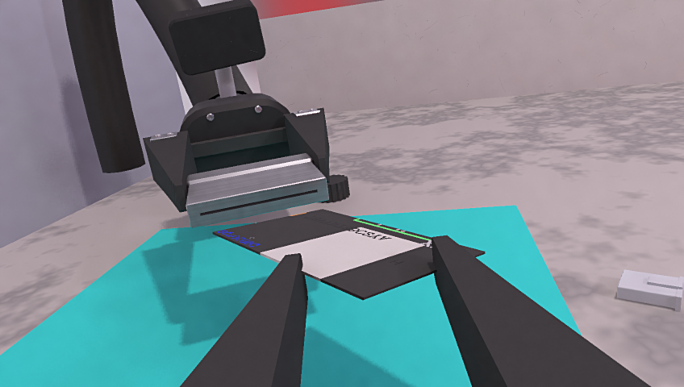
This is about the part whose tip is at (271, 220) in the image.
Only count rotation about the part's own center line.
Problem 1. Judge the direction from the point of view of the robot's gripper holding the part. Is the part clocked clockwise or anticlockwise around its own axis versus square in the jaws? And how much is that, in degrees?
8 degrees clockwise

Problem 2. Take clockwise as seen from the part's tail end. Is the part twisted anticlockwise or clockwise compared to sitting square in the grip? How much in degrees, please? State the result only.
8 degrees clockwise
